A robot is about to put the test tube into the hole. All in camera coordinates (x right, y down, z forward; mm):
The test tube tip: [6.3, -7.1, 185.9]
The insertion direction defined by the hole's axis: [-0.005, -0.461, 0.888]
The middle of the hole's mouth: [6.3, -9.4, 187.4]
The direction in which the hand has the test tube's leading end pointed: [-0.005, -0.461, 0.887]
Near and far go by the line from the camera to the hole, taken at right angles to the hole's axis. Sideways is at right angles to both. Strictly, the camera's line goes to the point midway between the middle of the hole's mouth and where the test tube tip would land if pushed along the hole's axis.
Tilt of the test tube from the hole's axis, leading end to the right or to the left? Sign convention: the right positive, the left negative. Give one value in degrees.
0

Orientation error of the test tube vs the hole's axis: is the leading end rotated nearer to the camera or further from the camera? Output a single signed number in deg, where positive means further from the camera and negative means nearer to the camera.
0

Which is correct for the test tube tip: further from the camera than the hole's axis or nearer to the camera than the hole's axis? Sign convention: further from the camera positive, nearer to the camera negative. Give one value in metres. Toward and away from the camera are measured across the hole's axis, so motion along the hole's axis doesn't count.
0.001
